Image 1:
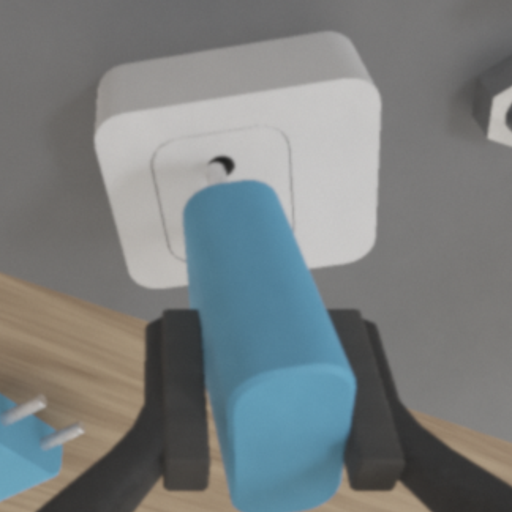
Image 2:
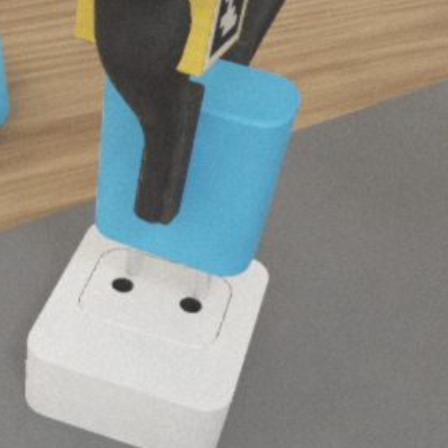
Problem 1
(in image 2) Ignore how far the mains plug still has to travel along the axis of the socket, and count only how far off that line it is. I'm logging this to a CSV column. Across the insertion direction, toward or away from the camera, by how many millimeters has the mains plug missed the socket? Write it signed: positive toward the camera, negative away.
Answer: -2.2
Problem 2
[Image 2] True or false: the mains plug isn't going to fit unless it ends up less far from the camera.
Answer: True
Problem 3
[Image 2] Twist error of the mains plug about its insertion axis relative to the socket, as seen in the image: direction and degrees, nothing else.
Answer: clockwise 4°
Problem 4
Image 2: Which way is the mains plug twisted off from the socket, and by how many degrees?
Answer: Clockwise, 4°
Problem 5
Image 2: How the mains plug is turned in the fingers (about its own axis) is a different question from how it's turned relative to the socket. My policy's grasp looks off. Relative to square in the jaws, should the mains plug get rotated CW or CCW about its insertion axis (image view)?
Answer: CW
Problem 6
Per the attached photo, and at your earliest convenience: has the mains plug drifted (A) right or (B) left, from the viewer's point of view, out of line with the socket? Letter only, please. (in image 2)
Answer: A
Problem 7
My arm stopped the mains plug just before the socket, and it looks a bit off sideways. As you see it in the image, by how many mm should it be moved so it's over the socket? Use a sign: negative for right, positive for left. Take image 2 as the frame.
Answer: +1.9 mm
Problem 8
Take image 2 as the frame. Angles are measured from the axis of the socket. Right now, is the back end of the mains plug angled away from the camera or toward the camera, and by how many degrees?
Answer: Toward the camera, 5 degrees
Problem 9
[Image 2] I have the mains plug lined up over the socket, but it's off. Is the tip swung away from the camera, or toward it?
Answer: Away from the camera.
